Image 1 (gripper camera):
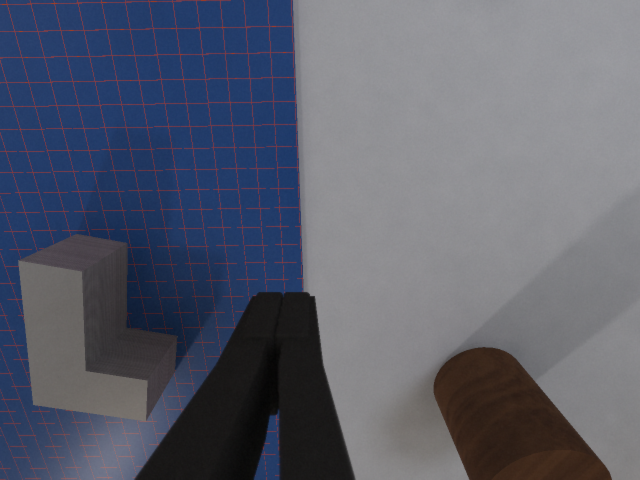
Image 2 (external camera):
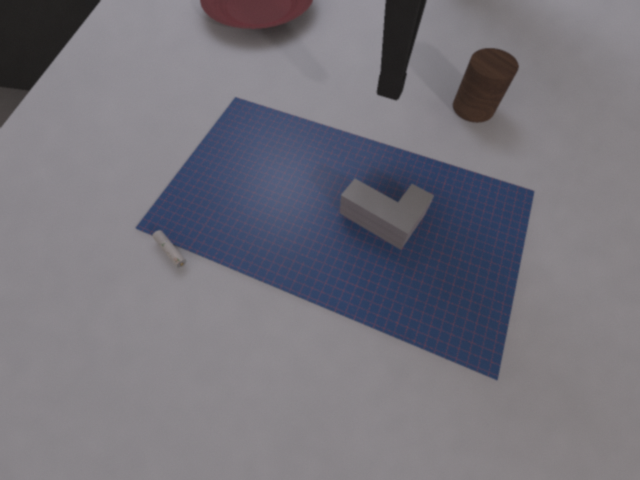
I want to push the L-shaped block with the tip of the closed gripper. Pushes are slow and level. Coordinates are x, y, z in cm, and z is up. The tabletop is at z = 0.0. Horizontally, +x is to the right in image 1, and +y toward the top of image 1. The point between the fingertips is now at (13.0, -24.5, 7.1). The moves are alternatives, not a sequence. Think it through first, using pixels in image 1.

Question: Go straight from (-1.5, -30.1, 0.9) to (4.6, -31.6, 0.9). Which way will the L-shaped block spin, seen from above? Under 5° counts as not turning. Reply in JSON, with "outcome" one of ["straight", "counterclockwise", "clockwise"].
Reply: Center of mass: (96, 335)
Path: (18, 352) to (143, 376)
Looking along the push, its line passes 2.6 cm right of the center of mass.
Pushing on the right turns it counterclockwise.
Answer: {"outcome": "counterclockwise"}

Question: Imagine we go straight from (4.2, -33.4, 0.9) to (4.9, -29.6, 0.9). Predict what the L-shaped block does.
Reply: Center of mass: (96, 335)
Path: (140, 403) to (142, 344)
Looking along the push, its line passes 1.8 cm right of the center of mass.
Pushing on the right turns it counterclockwise.
Answer: It slides, and turns counterclockwise by about 25° (seen from above).

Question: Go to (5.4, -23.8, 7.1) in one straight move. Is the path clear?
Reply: Path of the gripper's tip: (284, 327) to (14, 308)
Height above the table: 7.1 cm to 7.1 cm
Nothing is in the way.
Answer: Yes.
